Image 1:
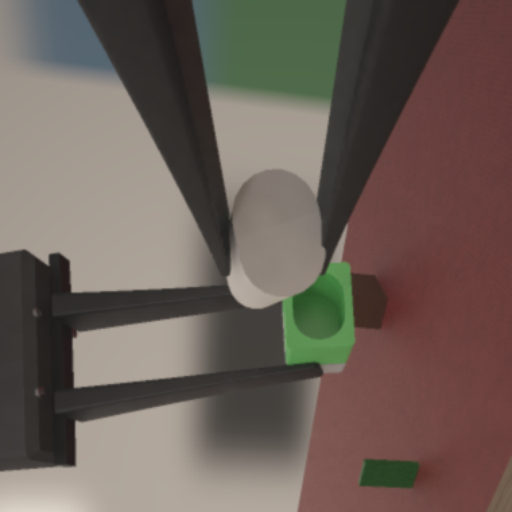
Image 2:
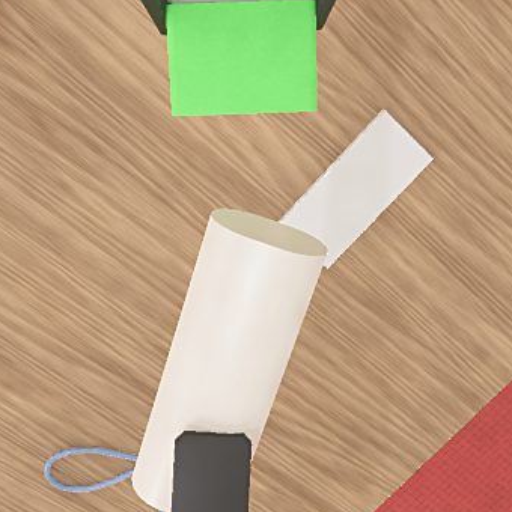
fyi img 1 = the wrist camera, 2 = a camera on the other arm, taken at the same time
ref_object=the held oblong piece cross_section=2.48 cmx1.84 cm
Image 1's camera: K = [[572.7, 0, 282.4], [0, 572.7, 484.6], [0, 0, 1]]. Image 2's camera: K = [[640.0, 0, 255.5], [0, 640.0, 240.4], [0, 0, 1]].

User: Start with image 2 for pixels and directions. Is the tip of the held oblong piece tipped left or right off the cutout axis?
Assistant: right

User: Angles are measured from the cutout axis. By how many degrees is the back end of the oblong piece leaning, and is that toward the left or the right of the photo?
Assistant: 19°, toward the left.

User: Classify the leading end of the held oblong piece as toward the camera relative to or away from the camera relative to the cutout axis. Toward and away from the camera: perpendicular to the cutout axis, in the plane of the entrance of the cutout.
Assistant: toward

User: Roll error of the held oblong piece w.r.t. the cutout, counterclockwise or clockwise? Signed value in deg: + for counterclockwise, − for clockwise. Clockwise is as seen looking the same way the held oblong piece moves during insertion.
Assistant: 10

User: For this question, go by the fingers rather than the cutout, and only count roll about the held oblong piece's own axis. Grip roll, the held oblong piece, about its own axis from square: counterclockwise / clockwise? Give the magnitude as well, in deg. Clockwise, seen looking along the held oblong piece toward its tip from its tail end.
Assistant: counterclockwise, 11°

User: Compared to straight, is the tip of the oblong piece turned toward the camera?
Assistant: Yes

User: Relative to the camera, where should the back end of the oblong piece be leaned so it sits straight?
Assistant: Toward the camera

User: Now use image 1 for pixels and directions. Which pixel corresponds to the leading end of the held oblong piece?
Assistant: (254, 268)

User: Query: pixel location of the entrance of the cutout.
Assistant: (318, 305)

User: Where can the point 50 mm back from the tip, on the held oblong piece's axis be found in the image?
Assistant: (271, 245)

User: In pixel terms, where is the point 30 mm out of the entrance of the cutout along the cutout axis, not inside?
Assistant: (325, 267)

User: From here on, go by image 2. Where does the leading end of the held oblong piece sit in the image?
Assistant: (269, 231)

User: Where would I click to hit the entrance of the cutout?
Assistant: (244, 113)

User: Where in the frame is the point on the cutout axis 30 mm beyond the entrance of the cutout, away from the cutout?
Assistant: (249, 242)

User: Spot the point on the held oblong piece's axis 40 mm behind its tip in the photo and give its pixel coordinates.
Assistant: (214, 397)

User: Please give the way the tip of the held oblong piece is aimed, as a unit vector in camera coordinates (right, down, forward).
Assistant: [0.30, -0.91, -0.29]

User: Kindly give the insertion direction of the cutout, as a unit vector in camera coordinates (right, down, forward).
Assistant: [-0.03, -0.98, -0.20]

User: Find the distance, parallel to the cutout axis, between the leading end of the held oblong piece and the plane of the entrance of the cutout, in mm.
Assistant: 23 mm

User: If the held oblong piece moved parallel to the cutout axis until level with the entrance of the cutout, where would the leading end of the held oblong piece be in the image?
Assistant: (265, 113)

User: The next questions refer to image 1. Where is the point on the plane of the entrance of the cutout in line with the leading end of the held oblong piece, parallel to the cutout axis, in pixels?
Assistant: (257, 297)

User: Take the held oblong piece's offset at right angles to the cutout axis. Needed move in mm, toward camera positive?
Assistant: 2 mm

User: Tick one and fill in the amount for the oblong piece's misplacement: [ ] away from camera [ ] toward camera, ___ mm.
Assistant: Away from camera, 2 mm
